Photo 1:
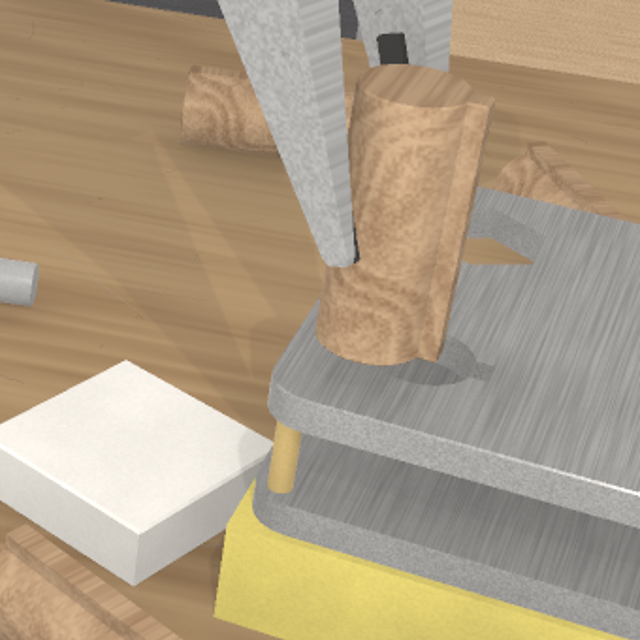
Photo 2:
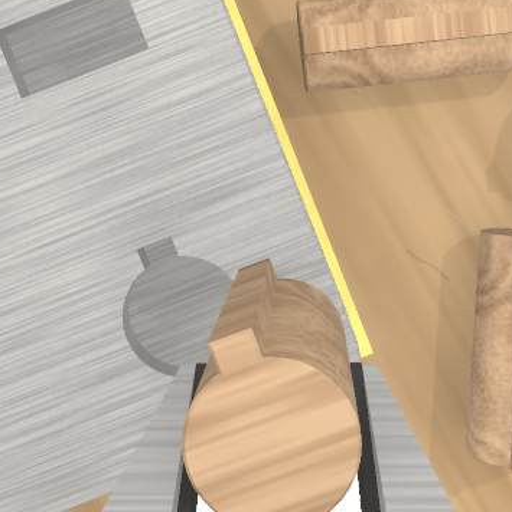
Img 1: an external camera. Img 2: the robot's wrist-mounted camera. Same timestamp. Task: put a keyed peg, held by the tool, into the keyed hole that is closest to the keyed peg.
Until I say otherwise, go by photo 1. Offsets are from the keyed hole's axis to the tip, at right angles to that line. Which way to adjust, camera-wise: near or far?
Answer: Far.

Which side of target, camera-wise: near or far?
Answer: Near.

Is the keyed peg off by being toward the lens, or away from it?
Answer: Toward the lens, 14 mm.

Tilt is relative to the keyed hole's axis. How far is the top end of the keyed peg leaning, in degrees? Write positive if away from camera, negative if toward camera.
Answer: +2°

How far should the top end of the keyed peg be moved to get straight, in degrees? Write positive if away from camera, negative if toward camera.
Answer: -2°

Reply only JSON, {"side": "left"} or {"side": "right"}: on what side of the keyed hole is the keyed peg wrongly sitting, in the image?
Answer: {"side": "left"}

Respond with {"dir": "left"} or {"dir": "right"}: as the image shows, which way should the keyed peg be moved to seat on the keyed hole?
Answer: {"dir": "right"}
